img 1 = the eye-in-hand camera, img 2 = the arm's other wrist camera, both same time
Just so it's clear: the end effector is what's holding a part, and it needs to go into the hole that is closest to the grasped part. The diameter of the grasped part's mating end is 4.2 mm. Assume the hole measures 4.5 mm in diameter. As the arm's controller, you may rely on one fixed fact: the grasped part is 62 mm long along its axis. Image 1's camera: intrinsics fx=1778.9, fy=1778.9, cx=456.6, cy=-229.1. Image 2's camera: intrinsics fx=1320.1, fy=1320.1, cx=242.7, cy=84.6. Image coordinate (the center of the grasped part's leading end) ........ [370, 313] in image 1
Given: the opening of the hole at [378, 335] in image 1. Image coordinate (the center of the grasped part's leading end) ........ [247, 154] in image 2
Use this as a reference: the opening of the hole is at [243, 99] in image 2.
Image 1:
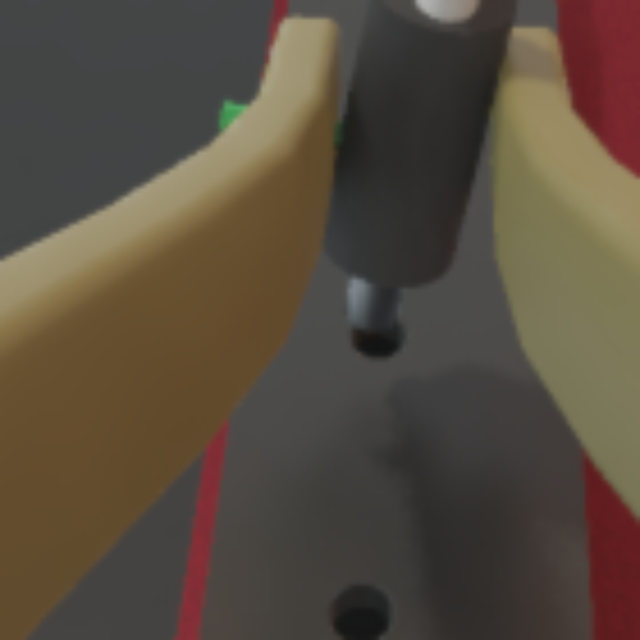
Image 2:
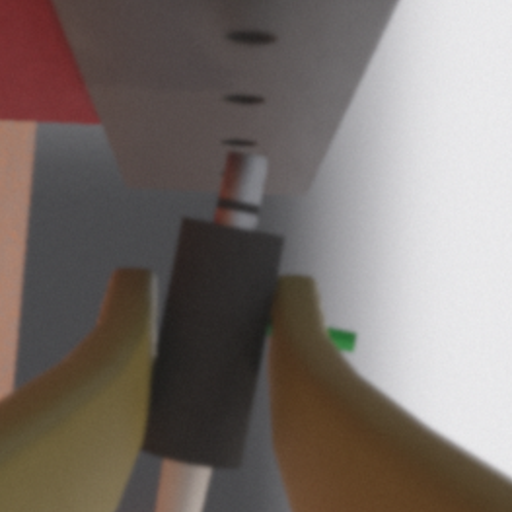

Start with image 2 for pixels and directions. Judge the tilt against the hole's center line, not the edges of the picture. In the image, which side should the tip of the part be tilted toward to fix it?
Left
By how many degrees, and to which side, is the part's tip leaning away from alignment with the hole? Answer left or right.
9 degrees, right
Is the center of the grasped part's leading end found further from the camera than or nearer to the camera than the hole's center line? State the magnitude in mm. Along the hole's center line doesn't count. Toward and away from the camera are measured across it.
Nearer, 3.4 mm
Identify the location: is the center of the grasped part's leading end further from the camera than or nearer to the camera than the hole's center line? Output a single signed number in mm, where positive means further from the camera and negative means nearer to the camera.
-3.4
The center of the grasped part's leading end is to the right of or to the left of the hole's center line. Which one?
Right
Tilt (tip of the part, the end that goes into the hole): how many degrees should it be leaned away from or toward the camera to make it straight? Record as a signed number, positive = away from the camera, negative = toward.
7°
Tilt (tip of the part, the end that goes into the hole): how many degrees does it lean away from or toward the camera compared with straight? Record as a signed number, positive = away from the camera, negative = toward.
-7°
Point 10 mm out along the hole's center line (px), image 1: [381, 249]
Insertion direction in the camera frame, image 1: [-0.05, 0.85, 0.53]
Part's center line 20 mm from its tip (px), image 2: [209, 352]
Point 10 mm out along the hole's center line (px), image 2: [239, 194]
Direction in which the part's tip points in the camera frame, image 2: [0.19, -0.97, 0.11]
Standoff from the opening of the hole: 6.4 mm
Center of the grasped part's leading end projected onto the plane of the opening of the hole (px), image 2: [250, 92]
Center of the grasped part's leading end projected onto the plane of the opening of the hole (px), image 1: [369, 369]
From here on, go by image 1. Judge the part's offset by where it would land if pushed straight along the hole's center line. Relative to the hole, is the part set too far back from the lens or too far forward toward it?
Too far forward toward the lens, 3.4 mm.
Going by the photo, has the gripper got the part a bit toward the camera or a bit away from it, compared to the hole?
A bit toward the camera, 3.4 mm.
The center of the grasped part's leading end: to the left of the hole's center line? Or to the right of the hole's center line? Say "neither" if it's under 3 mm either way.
neither
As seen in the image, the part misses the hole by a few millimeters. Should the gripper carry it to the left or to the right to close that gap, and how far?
To the right, 0.7 mm
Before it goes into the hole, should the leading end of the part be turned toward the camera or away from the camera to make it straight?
away
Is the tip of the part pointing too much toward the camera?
Yes
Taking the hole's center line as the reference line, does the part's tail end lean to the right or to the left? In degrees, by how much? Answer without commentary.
Right, 9°
